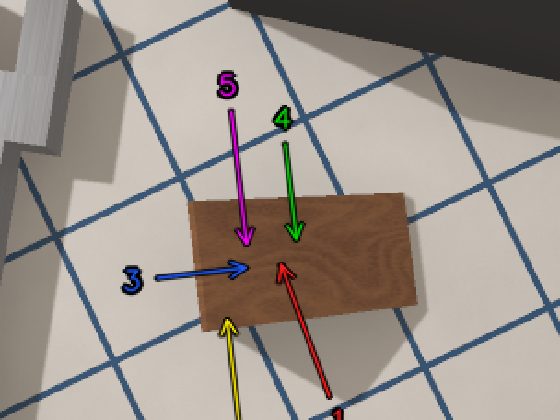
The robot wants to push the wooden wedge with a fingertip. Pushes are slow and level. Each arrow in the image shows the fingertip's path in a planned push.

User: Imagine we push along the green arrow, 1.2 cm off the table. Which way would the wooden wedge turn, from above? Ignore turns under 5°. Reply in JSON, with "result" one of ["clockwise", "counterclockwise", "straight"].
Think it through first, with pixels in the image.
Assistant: The push goes from (285, 143) to (296, 239).
In the image, it goes mostly down.
The center of mass is at (280, 262).
The push's line passes right of the center of mass.
Pushing down, right of the center of mass, turns it clockwise.
Answer: {"result": "clockwise"}
